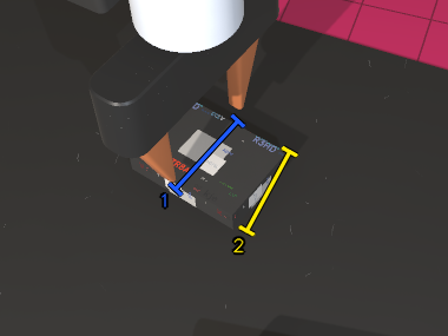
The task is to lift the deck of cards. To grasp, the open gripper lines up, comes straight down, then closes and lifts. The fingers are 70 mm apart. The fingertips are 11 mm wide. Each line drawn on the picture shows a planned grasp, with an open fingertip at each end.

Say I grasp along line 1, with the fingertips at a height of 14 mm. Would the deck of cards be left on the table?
No
